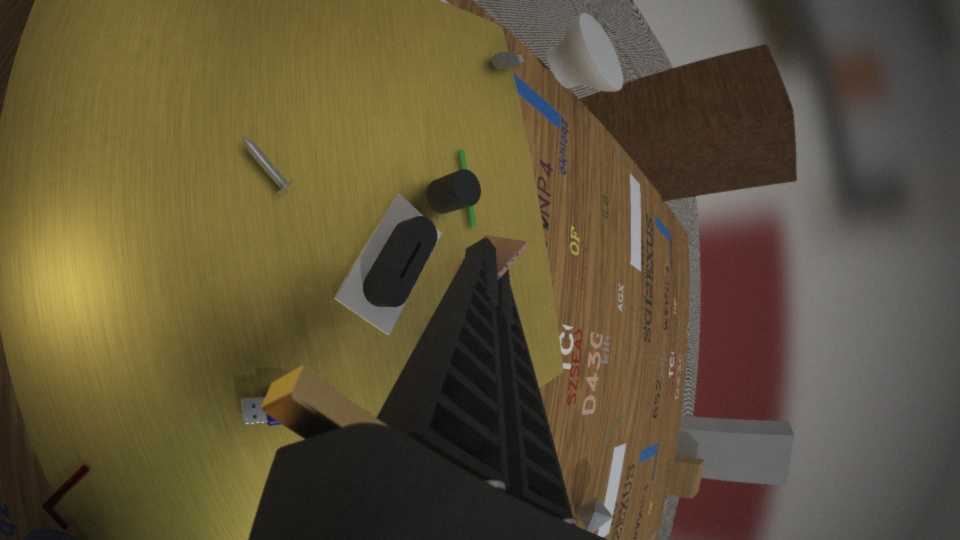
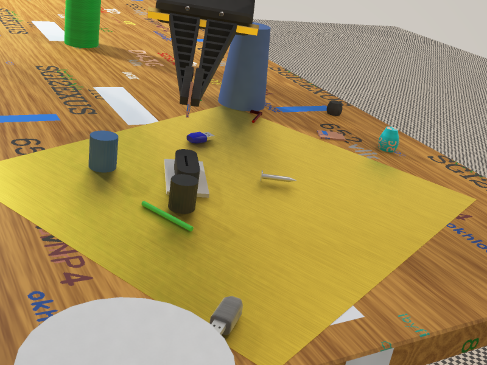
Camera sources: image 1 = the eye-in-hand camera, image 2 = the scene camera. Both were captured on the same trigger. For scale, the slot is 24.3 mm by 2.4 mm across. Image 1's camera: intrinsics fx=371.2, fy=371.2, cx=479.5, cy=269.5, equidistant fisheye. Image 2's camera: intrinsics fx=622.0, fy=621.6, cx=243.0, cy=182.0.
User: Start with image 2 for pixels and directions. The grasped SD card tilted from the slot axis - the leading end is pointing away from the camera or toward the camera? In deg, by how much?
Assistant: toward, 19°
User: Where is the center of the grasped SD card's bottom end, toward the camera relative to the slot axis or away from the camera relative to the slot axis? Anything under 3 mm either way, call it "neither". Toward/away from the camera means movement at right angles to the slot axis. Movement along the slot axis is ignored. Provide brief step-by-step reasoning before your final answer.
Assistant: Image 2: leading end at [187, 117], slot at [186, 160]
Image 1: leading end at [469, 254], slot at [410, 259]
Let g be the gap along the axis, d the offset away from image 2's camera, and s the offset to the right in image 2
s ≈ -3.7 mm
In image 2 it looks 39.1 mm out along the axis: 0.92 g + 0.39 d = 39.1
In image 1 it looks 27.3 mm out along the axis: 0.57 g - 0.63 d - 0.53 s = 27.3
Solving: g = 43.0 mm, d = -1.3 mm
Answer: neither
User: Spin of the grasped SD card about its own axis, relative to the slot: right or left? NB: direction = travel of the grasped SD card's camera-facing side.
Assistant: left
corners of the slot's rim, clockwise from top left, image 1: [419, 241], [421, 243], [402, 279], [399, 276]
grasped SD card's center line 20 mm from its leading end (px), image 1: [493, 260]
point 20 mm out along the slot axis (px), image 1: [433, 256]
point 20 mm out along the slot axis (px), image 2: [188, 141]
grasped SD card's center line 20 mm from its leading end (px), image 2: [190, 95]
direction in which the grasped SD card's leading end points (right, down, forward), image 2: [-0.15, 0.98, 0.09]
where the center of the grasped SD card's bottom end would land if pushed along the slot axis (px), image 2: [182, 160]
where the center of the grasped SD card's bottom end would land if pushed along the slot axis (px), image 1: [416, 262]
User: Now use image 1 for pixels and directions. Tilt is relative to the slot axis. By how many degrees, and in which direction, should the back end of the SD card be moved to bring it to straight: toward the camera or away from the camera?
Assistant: 16°, away from the camera
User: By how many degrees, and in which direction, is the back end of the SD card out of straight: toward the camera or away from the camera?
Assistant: 16°, toward the camera
